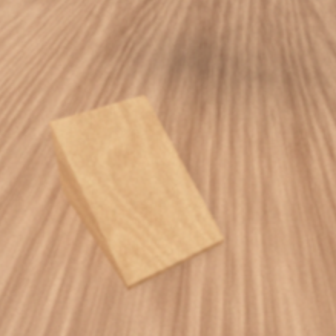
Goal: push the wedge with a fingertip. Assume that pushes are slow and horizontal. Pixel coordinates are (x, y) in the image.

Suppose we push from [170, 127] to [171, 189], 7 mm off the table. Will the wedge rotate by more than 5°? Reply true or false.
true
